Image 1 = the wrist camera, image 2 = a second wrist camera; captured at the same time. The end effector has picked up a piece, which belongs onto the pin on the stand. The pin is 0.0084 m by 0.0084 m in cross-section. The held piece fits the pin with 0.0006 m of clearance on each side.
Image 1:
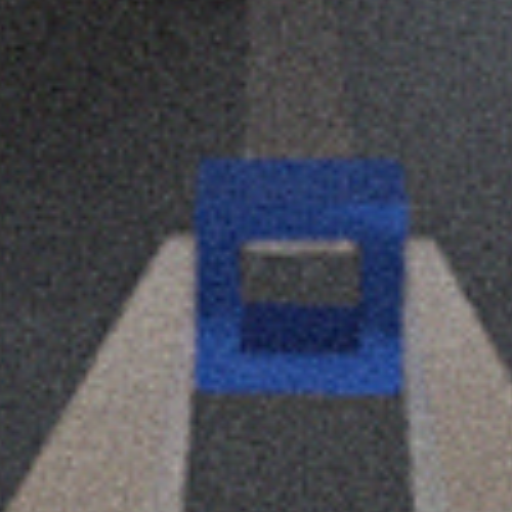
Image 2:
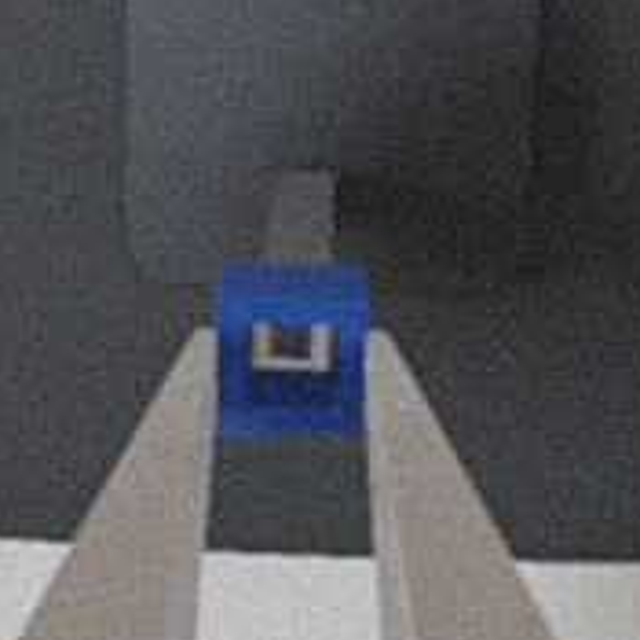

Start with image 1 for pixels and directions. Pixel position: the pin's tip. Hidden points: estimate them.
(300, 214)
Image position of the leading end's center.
(300, 249)
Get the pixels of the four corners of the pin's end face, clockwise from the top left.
(271, 187), (331, 188), (329, 241), (270, 240)
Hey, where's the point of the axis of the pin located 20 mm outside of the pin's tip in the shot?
(308, 335)
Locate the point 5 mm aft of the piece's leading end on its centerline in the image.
(300, 276)
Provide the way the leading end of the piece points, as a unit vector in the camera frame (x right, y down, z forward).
[-0.03, -0.35, 0.94]
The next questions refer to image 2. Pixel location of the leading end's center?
(291, 329)
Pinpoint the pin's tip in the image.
(291, 340)
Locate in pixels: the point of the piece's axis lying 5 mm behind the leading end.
(291, 348)
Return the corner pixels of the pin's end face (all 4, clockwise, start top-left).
(270, 320), (312, 321), (311, 360), (270, 358)
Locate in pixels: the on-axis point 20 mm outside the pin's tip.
(284, 416)
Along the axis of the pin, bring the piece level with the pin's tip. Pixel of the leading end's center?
(292, 323)
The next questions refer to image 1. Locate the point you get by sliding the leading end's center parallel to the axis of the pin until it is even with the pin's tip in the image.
(299, 238)
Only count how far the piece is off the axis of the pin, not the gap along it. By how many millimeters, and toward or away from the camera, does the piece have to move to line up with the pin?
2.1 mm toward the camera.
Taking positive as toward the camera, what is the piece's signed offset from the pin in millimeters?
-2.1 mm
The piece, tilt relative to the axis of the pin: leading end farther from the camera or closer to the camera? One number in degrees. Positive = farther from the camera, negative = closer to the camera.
2
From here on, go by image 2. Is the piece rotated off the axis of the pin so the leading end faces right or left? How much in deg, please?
Left, 2°
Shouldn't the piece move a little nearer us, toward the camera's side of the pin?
No
